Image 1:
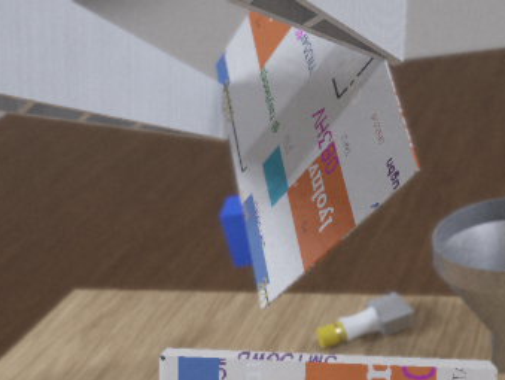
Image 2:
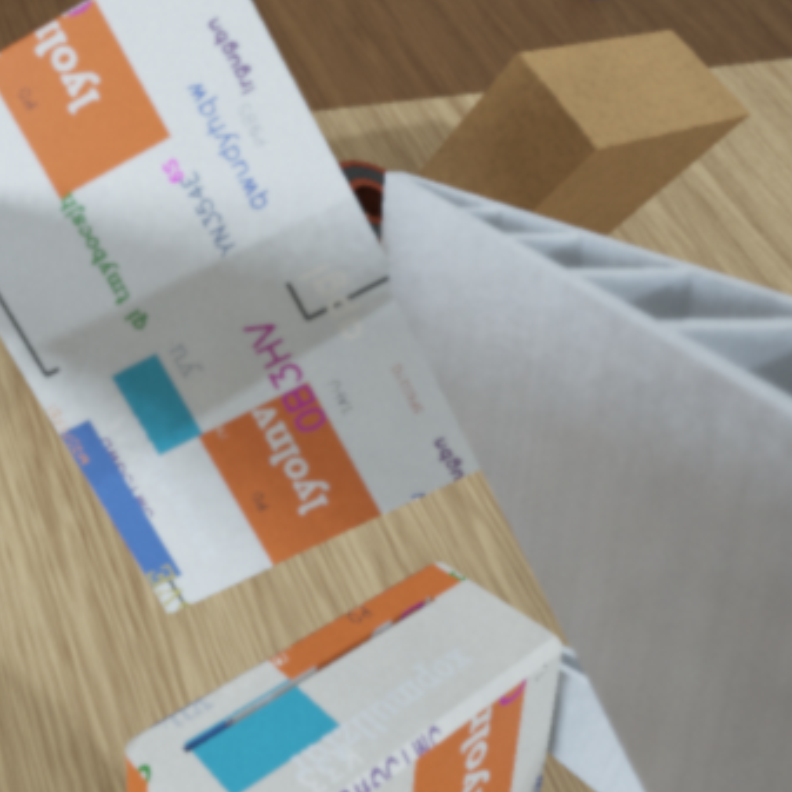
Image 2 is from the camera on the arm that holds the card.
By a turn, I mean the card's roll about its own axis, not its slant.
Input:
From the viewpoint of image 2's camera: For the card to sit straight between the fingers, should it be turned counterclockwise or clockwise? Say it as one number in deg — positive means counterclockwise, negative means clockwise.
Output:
2

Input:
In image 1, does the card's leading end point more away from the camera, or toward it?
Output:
toward

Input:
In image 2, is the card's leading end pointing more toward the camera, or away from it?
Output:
away
